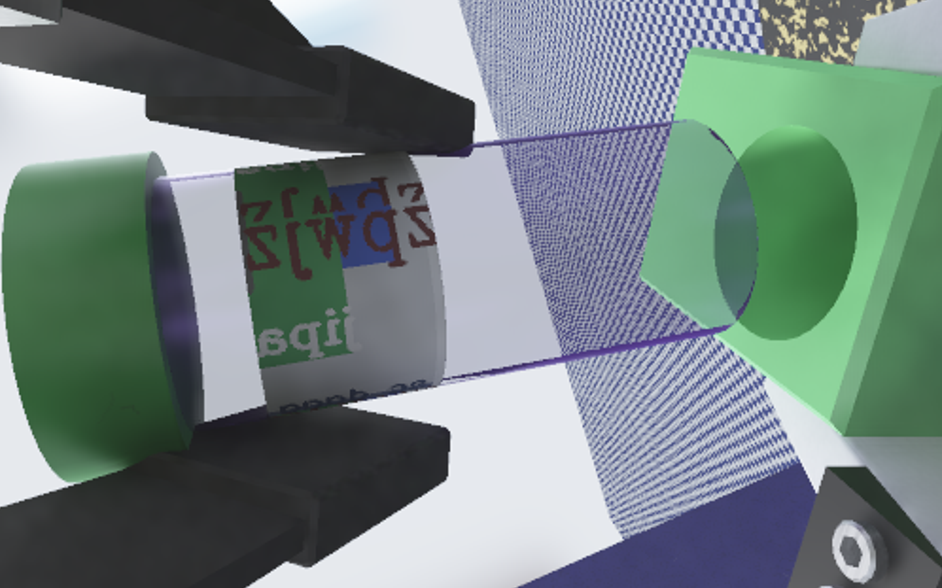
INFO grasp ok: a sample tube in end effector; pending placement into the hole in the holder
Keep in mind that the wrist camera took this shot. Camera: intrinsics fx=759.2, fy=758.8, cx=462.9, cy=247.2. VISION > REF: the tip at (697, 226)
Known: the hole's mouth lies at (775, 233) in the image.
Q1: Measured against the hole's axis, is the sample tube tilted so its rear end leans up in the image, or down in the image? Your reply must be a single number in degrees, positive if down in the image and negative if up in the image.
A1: 12
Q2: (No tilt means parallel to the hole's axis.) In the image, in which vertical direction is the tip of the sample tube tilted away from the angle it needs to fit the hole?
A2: Up
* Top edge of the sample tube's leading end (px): (688, 130)
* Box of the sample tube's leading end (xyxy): [649, 129, 758, 322]
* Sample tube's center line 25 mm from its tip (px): (513, 254)
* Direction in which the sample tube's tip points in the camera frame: [0.96, -0.14, 0.24]
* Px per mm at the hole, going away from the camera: 4.9
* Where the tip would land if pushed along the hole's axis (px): (774, 233)
